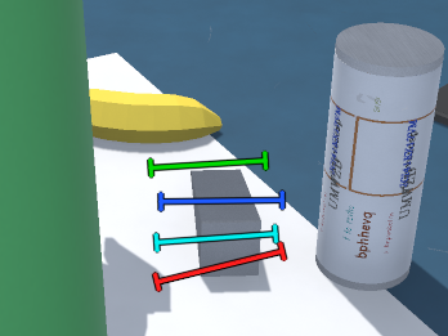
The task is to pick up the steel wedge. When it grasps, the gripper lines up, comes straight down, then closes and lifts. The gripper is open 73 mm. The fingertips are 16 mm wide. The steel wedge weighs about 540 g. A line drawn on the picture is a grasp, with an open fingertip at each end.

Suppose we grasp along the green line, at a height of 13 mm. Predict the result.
The fingers miss it, and close on air.
